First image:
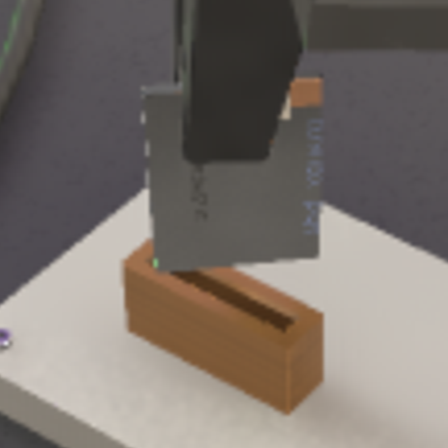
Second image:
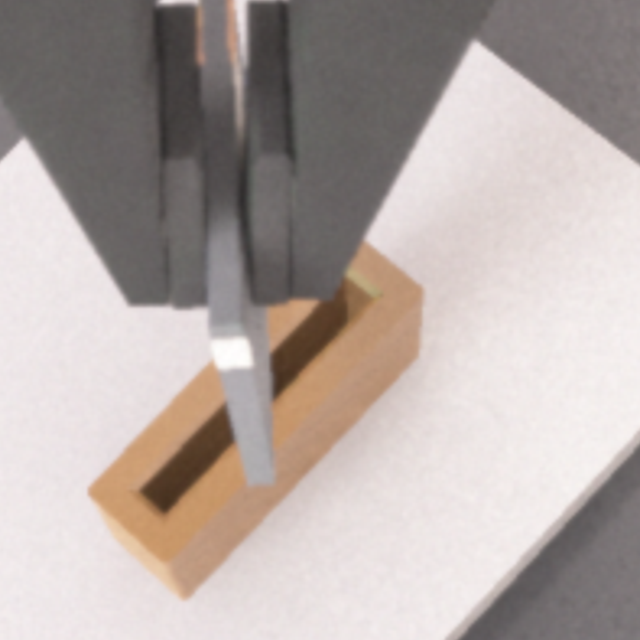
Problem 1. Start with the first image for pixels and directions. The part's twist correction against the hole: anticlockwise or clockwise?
The twist correction is clockwise.
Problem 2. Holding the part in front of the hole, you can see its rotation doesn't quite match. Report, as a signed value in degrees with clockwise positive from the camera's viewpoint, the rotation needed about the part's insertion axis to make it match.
+45.5 degrees
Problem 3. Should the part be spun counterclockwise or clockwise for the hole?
Clockwise
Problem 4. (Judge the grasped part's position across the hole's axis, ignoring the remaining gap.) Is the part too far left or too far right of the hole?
right
